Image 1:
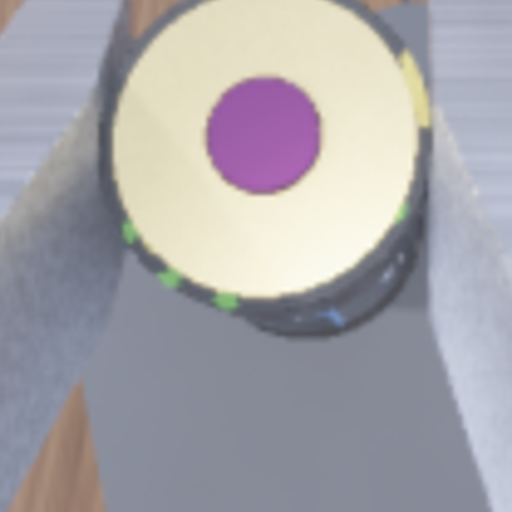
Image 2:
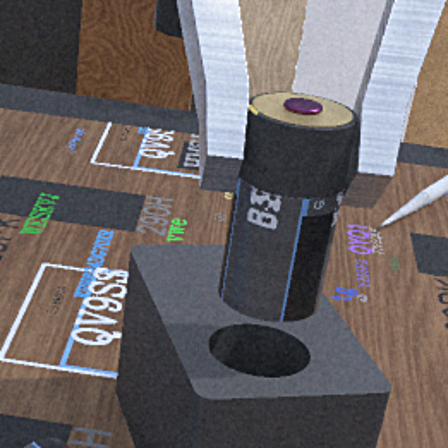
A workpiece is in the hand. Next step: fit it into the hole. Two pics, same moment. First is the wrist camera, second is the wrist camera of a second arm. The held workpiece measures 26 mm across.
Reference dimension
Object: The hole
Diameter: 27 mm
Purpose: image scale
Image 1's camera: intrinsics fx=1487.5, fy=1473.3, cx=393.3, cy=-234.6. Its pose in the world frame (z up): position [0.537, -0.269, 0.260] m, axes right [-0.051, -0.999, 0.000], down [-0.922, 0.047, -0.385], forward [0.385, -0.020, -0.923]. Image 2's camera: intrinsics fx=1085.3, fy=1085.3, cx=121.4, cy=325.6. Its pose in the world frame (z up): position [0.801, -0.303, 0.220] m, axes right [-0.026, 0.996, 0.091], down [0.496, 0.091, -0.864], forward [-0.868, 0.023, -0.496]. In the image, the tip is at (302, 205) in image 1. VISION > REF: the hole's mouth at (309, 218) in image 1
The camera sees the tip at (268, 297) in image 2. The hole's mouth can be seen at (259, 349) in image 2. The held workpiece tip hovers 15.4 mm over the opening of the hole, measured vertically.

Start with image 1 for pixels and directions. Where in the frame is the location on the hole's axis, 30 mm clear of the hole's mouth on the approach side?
(294, 188)
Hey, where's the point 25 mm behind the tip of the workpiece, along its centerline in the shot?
(286, 176)
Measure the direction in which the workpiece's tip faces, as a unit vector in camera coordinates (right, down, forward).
[0.00, 0.38, 0.92]
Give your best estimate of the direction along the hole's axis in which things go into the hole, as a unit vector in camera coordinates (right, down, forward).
[0.00, 0.39, 0.92]
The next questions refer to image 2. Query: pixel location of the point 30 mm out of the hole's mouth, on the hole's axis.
(277, 246)
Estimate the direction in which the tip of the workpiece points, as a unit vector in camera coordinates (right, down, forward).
[-0.09, 0.86, 0.49]
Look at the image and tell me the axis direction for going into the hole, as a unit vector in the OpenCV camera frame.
[-0.09, 0.86, 0.50]
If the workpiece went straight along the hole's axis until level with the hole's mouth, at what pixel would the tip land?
(259, 349)
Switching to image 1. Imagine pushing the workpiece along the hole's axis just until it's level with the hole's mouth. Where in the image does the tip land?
(309, 219)
